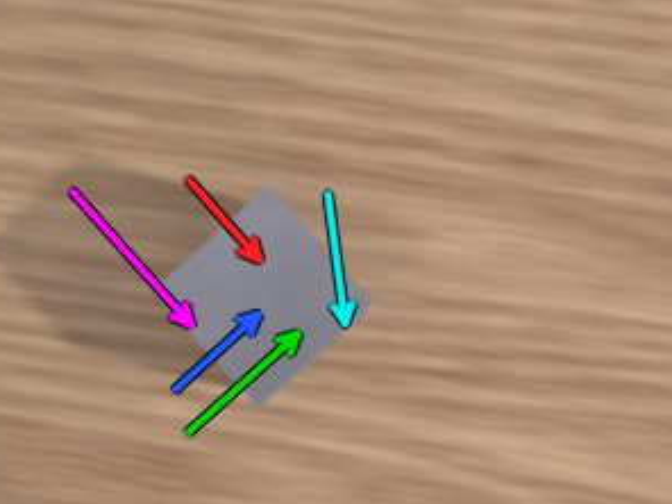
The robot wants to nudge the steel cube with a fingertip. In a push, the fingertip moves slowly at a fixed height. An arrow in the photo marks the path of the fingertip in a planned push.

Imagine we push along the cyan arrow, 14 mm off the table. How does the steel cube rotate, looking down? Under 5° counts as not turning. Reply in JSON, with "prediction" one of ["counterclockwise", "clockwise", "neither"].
{"prediction": "clockwise"}
